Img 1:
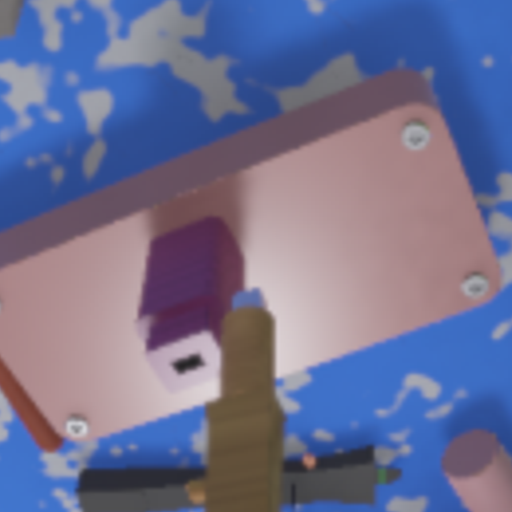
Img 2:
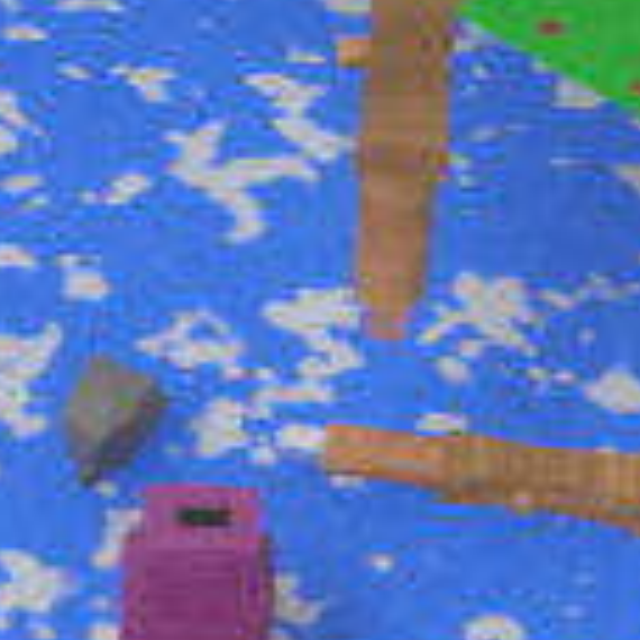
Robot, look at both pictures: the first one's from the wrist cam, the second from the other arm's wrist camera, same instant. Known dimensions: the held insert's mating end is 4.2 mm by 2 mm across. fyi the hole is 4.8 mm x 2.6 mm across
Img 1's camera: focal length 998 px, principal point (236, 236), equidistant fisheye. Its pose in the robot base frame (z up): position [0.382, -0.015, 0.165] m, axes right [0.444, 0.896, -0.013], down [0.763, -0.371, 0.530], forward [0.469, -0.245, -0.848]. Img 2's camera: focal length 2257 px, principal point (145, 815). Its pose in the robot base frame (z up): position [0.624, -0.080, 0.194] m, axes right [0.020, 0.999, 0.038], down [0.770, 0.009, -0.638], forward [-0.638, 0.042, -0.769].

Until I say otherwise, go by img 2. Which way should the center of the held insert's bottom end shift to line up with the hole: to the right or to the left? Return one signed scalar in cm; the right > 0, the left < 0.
-1.54
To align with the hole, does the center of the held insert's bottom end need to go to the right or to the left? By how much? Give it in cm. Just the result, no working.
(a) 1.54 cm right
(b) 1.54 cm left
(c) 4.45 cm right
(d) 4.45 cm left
b
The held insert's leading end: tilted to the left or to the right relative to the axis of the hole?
Right
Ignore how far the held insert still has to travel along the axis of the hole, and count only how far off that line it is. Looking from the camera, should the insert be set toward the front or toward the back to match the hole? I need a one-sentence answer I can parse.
It should be set toward the front.
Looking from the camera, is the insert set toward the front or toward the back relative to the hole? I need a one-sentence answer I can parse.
It is set toward the back.
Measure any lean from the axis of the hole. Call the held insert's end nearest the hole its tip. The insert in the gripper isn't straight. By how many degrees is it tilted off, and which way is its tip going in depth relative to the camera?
5.1°, tip away from the camera
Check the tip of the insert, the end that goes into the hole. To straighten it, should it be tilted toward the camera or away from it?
Toward the camera
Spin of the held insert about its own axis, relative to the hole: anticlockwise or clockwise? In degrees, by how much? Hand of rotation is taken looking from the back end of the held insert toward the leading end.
Hard to tell from this view: somewhere between 11.0 deg clockwise and 31.0 deg anticlockwise. I'd look again from closer, or from another side.
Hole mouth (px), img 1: (188, 363)
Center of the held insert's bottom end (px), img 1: (249, 293)
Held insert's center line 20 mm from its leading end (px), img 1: (246, 403)
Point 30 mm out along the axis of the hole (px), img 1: (176, 508)
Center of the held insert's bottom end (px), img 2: (384, 336)
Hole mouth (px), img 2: (202, 516)
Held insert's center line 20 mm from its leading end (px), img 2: (399, 167)
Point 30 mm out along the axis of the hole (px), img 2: (222, 254)
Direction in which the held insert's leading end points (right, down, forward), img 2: [0.02, 0.57, 0.82]
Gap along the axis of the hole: 1.03 cm
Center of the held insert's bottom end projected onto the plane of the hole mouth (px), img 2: (372, 419)
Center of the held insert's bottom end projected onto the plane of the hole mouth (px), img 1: (249, 250)
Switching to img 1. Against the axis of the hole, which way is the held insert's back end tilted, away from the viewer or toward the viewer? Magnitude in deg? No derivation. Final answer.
5.8 deg away
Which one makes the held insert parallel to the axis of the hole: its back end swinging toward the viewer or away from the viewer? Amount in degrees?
5.8 deg toward
